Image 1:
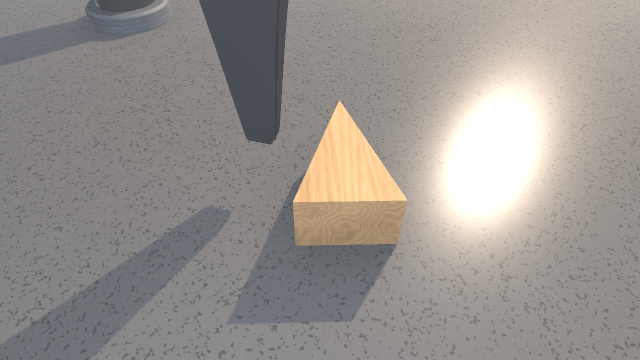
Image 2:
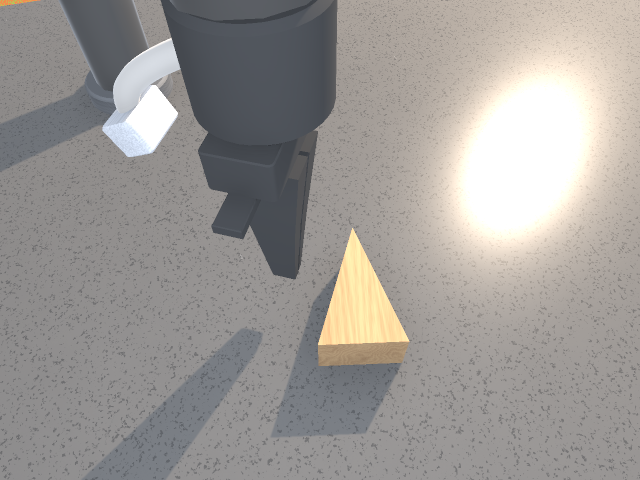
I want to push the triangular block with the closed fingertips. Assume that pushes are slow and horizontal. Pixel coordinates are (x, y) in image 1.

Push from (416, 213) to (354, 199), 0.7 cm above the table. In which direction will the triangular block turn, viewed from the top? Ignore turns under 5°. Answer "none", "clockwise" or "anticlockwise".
clockwise
